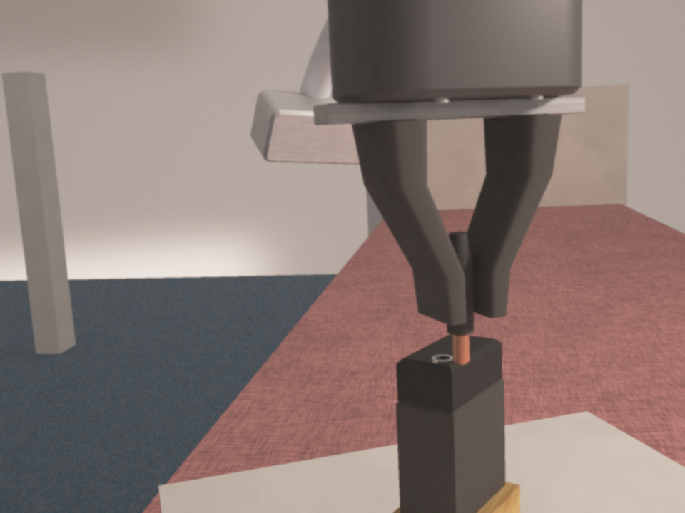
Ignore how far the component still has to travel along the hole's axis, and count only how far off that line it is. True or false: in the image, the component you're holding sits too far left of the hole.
False

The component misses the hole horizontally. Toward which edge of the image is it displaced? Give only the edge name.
right

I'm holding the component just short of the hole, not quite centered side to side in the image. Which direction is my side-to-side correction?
Leftward.

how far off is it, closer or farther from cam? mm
closer, 21.0 mm
